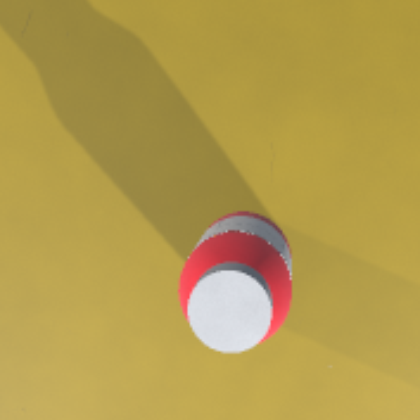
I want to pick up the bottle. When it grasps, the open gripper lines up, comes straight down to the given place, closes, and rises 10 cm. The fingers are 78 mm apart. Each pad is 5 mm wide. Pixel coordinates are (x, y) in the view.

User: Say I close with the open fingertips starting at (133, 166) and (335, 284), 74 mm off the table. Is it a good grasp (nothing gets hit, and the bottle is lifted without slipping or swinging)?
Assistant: No.
